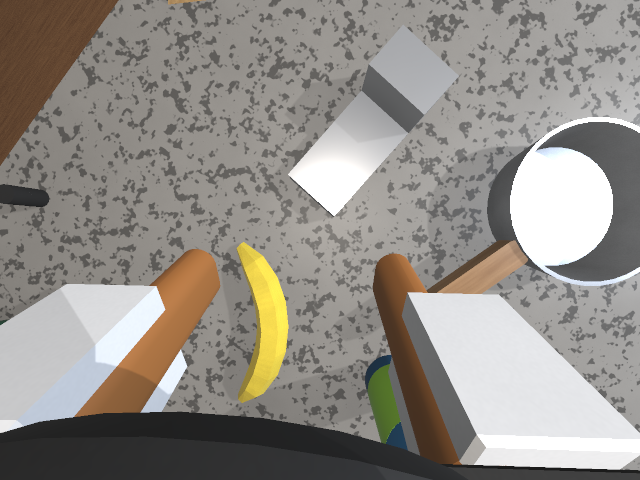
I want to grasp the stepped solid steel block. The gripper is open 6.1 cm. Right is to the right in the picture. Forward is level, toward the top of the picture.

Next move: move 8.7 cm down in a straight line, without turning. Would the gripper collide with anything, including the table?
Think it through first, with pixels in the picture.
Path of the gripper's tip: (296, 273) to (308, 253)
Height above the table: 13.2 cm to 4.5 cm
Nothing is in the way.
Answer: No
